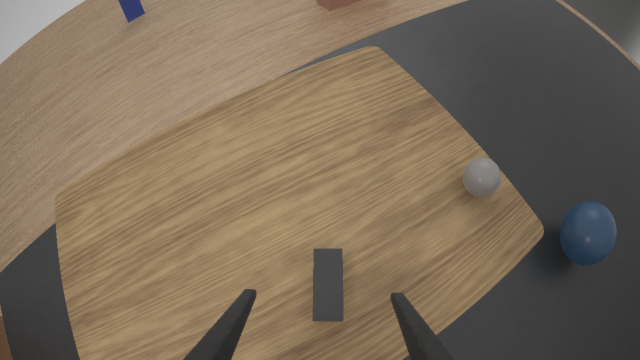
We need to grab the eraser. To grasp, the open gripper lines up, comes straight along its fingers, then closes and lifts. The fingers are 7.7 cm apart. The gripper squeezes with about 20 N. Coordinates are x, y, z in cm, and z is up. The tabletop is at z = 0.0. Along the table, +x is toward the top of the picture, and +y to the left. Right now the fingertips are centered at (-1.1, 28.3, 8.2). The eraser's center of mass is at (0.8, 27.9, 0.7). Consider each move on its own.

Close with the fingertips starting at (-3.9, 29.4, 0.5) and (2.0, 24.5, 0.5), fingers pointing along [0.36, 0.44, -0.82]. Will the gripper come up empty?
Yes.

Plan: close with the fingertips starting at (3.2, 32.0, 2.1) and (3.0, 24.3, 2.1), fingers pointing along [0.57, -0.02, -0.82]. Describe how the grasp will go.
The fingers miss it, and close on air.
